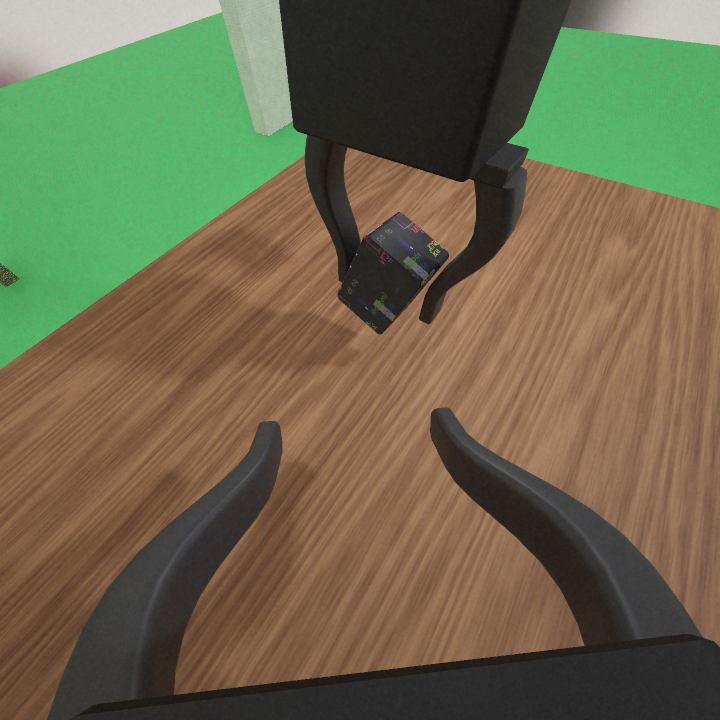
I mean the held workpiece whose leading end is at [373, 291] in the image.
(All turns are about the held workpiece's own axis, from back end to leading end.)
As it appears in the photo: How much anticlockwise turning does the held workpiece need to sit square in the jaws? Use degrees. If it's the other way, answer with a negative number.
20
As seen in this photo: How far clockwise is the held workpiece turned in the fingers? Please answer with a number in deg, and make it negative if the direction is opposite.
20
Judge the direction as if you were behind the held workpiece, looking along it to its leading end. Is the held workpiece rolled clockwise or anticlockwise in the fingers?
Anticlockwise
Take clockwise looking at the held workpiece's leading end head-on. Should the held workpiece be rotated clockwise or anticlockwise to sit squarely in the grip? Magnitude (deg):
20° anticlockwise
